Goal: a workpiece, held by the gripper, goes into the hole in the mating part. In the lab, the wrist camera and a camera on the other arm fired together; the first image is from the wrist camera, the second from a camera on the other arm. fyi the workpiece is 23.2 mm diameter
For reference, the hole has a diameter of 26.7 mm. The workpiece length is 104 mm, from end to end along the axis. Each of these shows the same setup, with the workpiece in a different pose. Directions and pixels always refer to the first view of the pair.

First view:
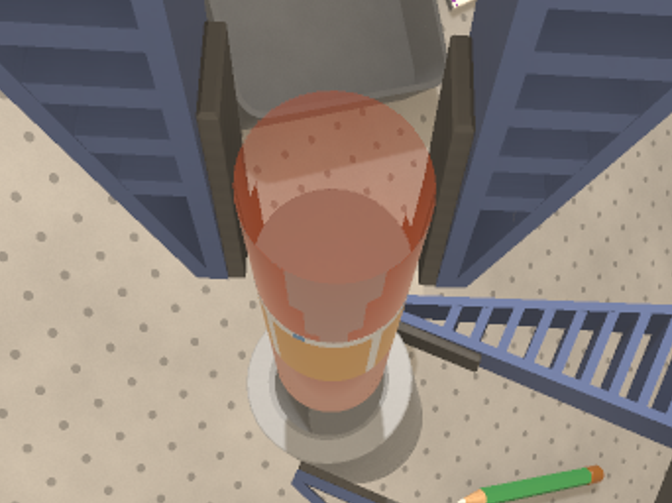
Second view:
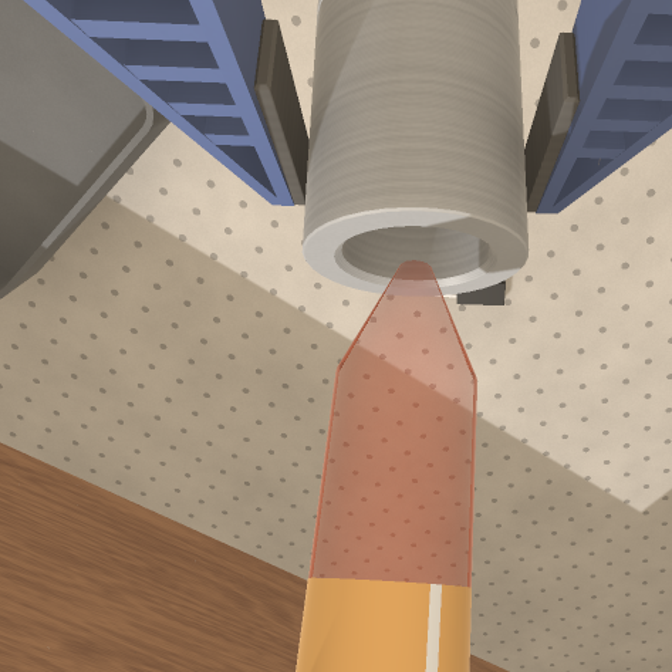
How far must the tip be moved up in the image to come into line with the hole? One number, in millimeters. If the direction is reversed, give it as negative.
0
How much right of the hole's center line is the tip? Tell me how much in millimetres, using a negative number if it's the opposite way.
+1
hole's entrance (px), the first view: (328, 379)

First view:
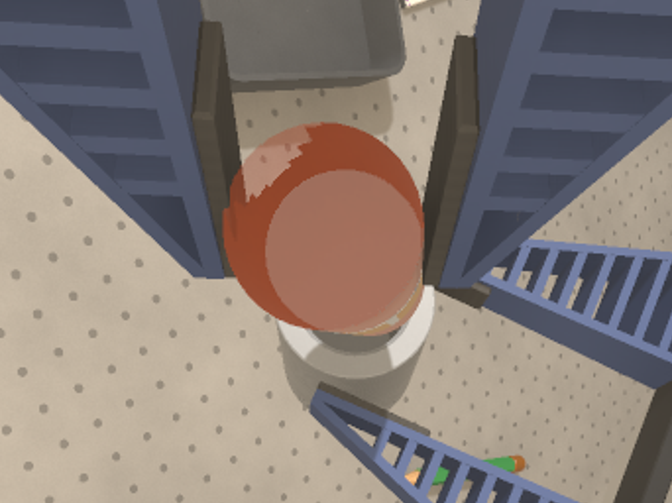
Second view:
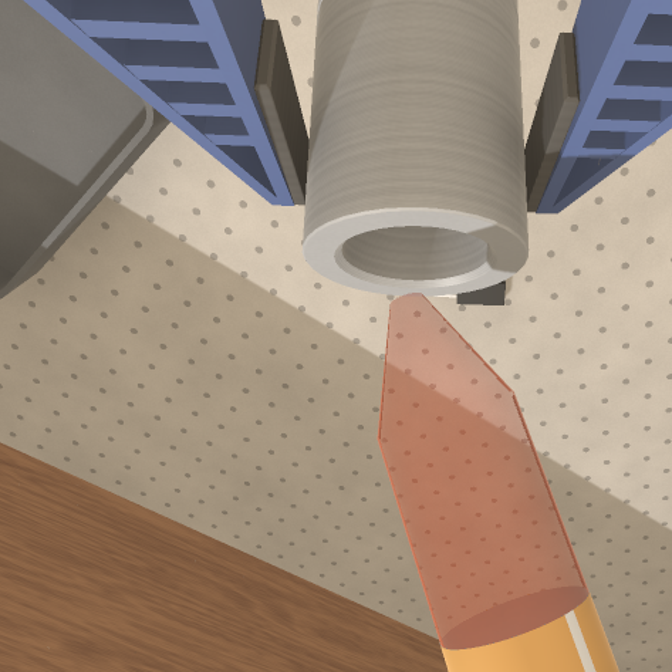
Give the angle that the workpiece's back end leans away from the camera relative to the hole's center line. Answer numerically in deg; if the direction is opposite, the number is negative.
-18
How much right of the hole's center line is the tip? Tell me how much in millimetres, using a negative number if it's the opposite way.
+5
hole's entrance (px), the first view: (354, 299)

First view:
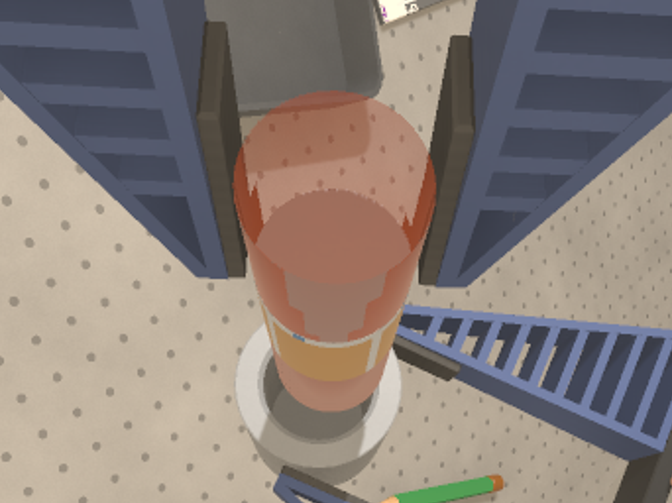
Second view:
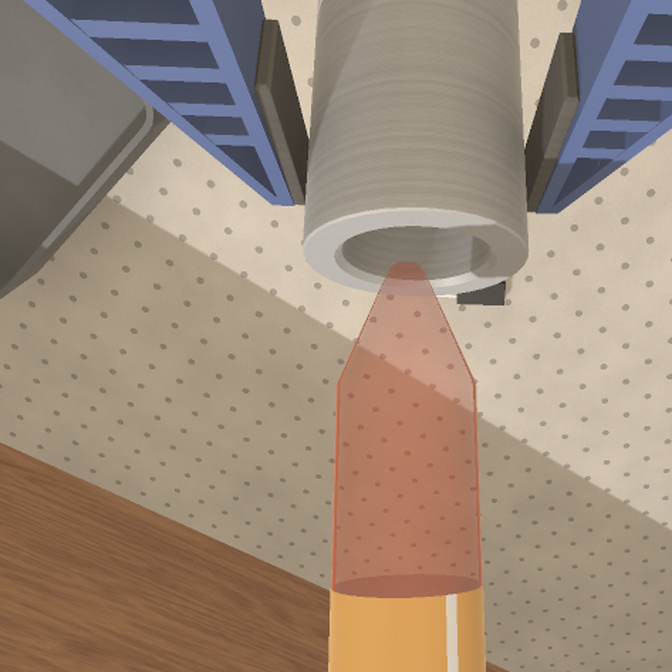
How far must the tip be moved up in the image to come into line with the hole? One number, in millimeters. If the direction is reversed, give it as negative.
-1
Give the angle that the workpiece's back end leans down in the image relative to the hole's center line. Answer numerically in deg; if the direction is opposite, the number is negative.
+1
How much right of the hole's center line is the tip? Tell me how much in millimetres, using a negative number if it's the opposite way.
+3
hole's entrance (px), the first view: (318, 384)
